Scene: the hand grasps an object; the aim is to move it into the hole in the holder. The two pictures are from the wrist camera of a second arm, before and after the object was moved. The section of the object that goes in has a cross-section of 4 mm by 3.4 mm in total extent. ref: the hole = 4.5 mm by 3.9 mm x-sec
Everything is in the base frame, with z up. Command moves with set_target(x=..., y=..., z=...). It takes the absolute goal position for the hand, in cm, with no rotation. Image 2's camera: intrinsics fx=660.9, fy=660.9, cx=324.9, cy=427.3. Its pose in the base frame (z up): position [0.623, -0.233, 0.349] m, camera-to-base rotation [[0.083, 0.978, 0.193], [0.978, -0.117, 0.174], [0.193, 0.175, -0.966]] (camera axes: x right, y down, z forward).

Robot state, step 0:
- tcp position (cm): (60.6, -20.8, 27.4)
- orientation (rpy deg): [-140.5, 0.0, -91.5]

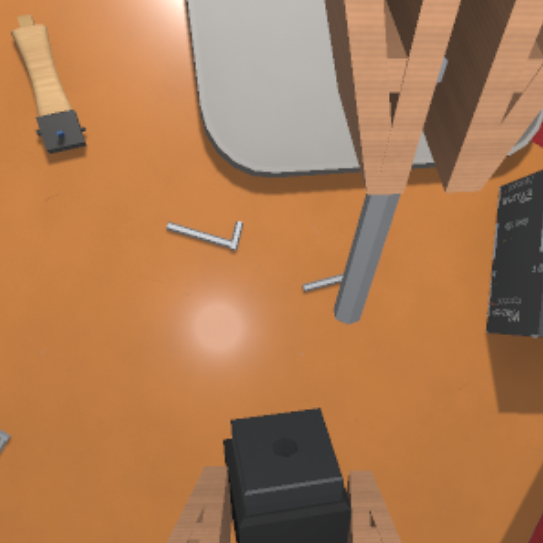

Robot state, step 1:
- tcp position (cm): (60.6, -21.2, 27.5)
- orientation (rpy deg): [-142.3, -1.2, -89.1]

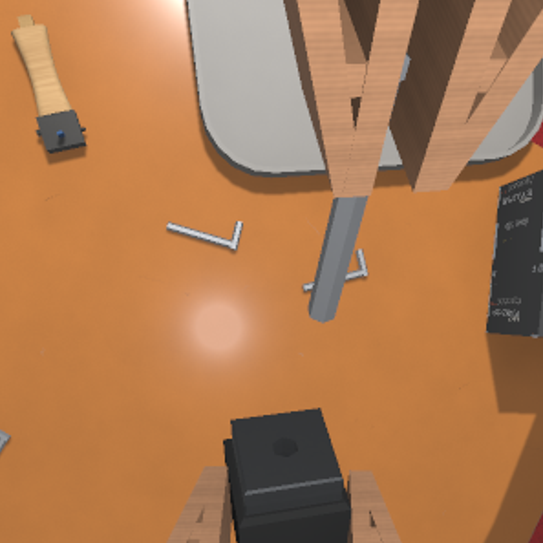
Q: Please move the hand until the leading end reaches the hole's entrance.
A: set_target(x=62.7, y=-21.7, z=26.0)
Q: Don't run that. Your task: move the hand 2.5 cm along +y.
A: set_target(x=60.6, y=-18.7, z=27.5)
